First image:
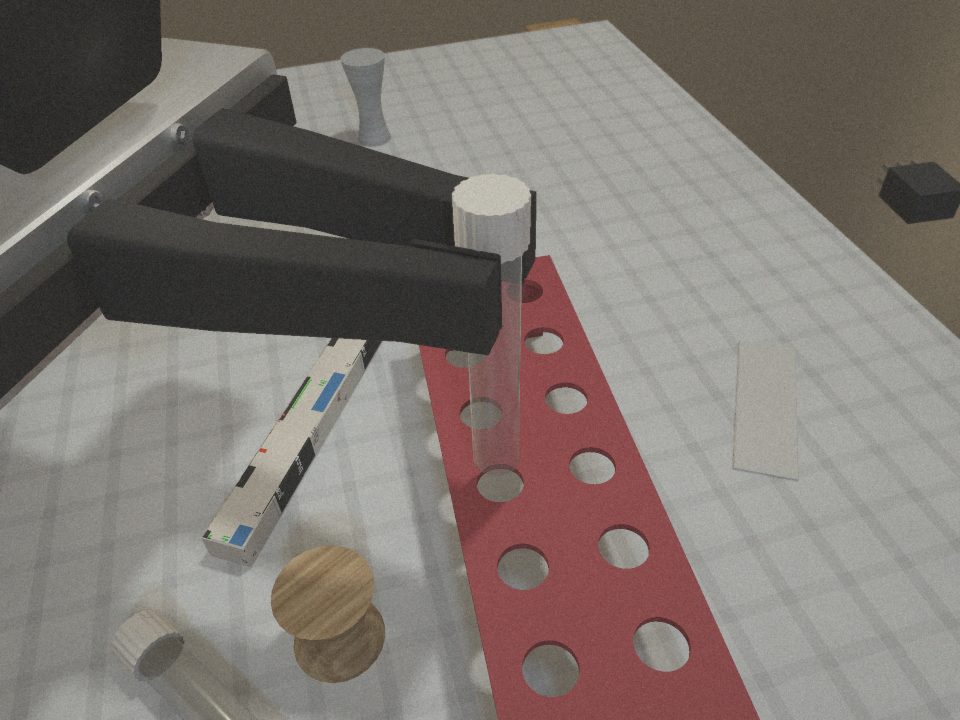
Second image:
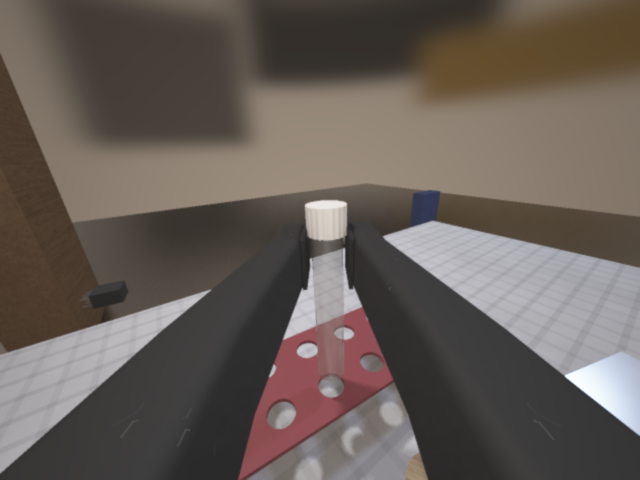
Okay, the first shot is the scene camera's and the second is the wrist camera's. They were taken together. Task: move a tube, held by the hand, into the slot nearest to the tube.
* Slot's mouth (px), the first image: (500, 482)
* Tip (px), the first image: (496, 459)
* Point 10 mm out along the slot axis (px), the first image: (499, 462)
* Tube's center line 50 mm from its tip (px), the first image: (493, 332)
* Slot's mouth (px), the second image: (331, 384)
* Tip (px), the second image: (331, 371)
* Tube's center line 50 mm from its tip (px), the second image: (328, 289)
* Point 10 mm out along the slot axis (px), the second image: (331, 371)
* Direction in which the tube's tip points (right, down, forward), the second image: [0.04, 0.94, 0.35]
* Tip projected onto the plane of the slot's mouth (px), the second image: (331, 386)
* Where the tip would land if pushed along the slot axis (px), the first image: (496, 481)
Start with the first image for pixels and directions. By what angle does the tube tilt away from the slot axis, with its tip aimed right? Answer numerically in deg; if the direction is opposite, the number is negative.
-1
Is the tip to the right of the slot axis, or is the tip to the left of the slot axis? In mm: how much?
Left, 1.0 mm
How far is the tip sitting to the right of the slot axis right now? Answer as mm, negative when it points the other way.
-1.0
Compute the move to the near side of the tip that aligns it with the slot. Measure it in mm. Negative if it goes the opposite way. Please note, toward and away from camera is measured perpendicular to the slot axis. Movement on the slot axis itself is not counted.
0.3
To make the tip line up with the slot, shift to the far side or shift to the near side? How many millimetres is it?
Near side, 0.3 mm
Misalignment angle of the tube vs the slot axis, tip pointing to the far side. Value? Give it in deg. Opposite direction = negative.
0
